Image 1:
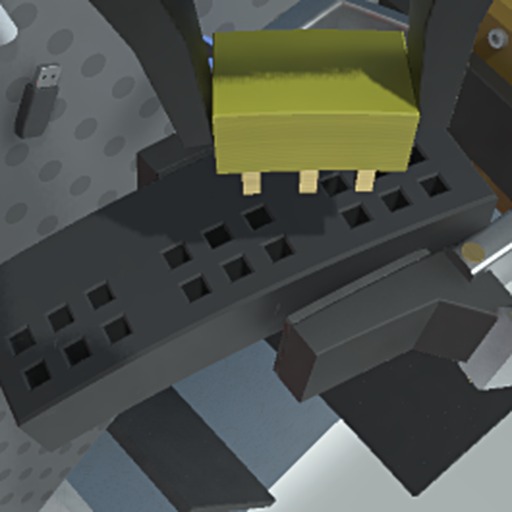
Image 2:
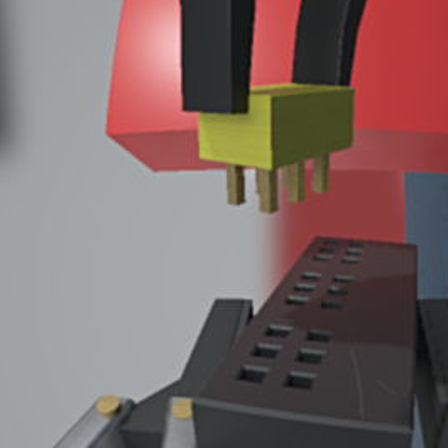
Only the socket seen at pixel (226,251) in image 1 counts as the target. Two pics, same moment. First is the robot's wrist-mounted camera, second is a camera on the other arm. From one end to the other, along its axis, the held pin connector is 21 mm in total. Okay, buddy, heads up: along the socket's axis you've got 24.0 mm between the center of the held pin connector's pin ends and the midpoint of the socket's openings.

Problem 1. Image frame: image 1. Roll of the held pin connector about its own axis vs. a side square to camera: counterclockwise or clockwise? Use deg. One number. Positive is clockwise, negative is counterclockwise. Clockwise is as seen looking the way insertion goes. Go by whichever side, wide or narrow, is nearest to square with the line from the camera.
-6
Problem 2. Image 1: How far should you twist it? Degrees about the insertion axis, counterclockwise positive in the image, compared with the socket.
+24
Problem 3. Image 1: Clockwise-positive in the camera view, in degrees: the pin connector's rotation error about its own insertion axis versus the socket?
24°
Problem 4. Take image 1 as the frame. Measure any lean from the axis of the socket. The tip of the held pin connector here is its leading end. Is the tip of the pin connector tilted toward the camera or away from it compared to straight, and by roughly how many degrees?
Toward the camera, 2°
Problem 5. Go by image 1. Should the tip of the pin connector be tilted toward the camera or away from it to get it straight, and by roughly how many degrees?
Away from the camera, 2°
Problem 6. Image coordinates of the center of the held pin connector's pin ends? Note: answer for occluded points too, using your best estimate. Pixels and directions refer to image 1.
[305, 165]
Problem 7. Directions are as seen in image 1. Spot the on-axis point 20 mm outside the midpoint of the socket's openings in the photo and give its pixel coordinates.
[209, 188]
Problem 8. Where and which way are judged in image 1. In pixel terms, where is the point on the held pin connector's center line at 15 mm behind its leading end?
[310, 98]
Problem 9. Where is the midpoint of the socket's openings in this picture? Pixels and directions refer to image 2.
[320, 289]
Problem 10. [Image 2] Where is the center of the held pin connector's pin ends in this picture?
[280, 196]
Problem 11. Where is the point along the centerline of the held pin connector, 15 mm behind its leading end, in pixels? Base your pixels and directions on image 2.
[279, 120]
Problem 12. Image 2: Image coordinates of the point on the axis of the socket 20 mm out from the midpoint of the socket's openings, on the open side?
[323, 205]
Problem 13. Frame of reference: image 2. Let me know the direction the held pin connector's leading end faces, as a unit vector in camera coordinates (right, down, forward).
[-0.03, 0.89, 0.45]
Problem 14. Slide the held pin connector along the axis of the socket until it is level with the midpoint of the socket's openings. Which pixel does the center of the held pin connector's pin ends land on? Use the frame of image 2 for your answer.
[279, 309]
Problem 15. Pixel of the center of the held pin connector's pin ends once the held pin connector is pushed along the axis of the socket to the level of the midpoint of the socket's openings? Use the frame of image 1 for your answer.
[311, 245]
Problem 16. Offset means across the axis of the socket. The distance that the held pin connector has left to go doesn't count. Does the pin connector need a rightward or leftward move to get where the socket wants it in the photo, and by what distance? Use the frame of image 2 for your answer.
Rightward, 9.0 mm
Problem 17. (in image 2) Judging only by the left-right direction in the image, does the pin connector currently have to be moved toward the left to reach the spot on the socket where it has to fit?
No
